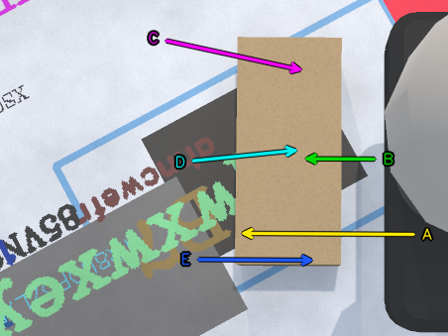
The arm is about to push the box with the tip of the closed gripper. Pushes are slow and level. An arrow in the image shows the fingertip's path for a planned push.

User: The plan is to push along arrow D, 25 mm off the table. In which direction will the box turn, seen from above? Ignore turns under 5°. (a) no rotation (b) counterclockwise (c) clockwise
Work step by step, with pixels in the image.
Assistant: The push goes from (193, 160) to (294, 150).
In the image, it goes mostly right.
The center of mass is at (289, 155).
The push's line passes through the center of mass.
Pushing right, through the center of mass, slides it with almost no turn.
Answer: a
